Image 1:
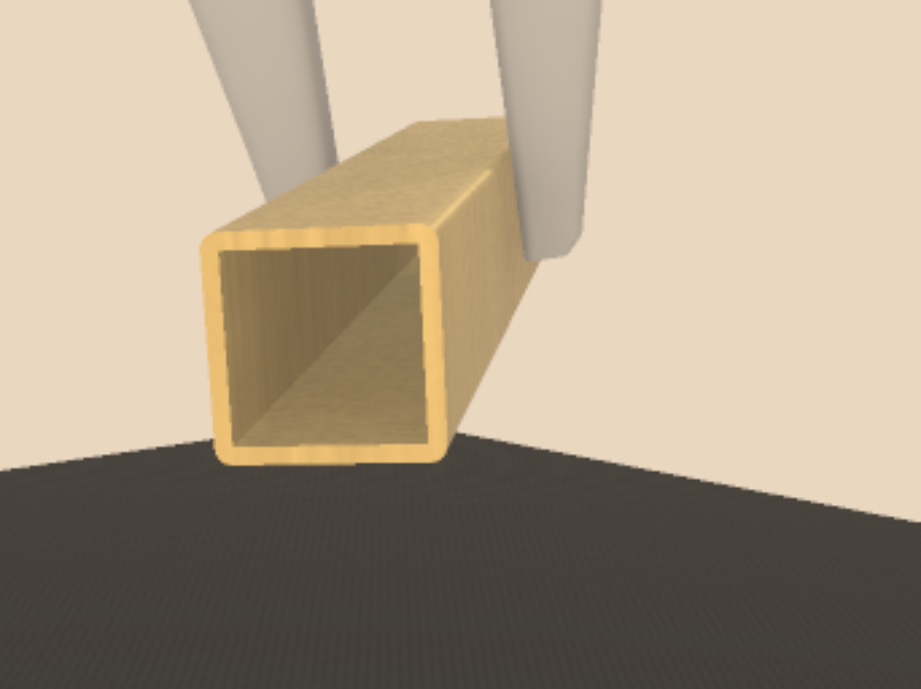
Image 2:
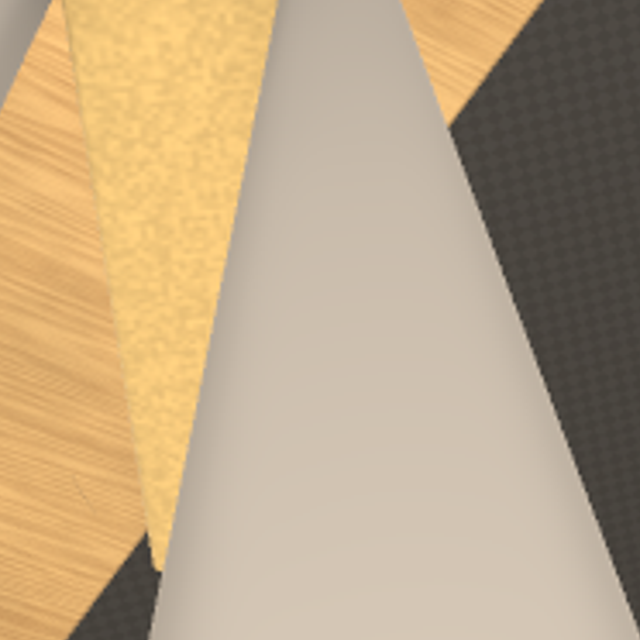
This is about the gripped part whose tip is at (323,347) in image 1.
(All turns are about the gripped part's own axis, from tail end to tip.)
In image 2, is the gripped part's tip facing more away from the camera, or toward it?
Away
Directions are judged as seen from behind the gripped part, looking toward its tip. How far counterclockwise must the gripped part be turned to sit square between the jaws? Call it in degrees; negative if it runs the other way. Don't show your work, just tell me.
-6
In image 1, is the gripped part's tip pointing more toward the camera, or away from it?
Toward
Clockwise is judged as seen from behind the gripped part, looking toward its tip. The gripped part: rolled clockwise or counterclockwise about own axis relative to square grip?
Counterclockwise
